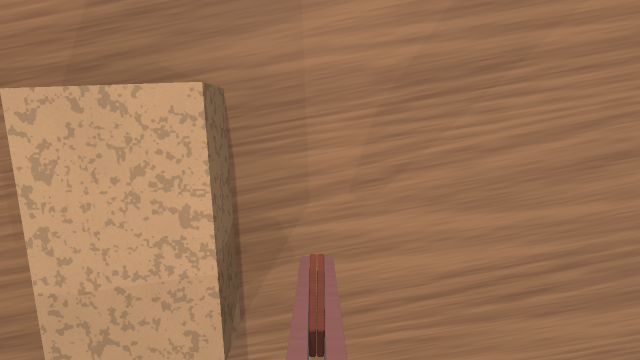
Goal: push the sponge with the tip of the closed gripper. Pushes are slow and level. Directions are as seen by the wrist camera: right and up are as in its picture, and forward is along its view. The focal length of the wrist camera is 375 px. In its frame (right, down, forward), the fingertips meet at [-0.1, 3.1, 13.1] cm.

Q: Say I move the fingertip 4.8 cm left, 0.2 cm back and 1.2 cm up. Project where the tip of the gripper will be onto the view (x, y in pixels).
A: [177, 236]

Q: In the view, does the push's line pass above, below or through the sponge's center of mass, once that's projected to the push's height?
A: Through it

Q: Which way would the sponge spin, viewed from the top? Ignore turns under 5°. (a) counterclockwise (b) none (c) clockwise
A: b
